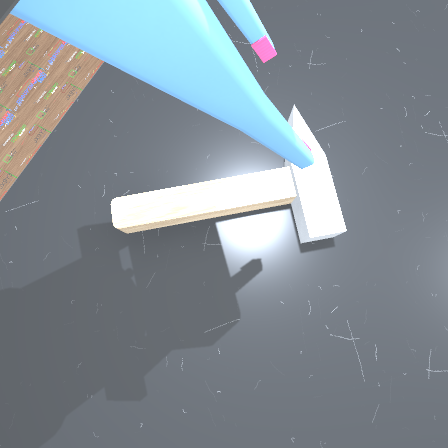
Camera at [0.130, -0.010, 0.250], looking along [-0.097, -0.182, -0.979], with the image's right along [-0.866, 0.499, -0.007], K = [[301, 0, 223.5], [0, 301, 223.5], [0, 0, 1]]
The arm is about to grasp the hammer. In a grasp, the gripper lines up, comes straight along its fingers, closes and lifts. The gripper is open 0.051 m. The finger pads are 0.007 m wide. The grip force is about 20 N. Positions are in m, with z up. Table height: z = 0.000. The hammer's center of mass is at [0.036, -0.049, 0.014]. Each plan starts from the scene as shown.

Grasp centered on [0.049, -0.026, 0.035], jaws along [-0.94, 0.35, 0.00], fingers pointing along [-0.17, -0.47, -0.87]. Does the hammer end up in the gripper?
No

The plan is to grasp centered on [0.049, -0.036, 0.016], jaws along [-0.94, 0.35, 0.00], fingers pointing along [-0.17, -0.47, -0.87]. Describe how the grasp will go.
A finger hits the hammer on the way in.
